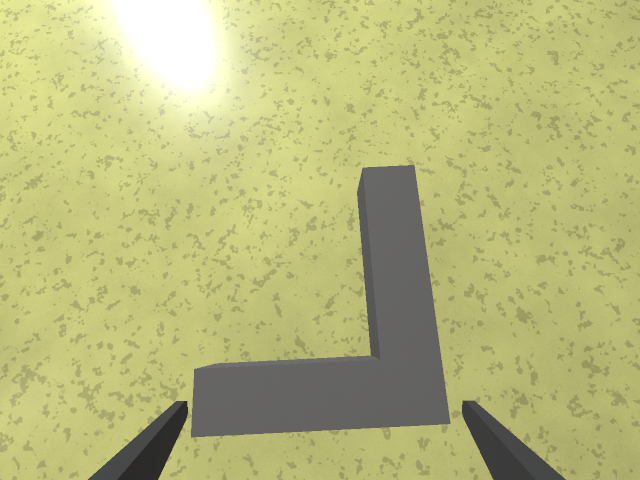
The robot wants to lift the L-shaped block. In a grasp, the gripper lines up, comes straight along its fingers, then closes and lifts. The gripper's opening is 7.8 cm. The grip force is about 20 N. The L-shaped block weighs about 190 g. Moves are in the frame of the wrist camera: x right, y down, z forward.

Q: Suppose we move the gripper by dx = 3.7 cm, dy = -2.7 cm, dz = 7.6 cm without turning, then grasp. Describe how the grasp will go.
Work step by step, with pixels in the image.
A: Open fingertips: (318, 281) and (471, 280)
Their height above the table: 3.0 cm
Way in: clear.
The fingers overlap it by 0.5 cm from their tips.
Width at the pads: 2.8 cm
Once gripped, the pads press on it head-on.
Weight: about 190 g
Center of mass: (355, 327)
The pads can hold that.
Answer: It's held firmly, and lifts cleanly.
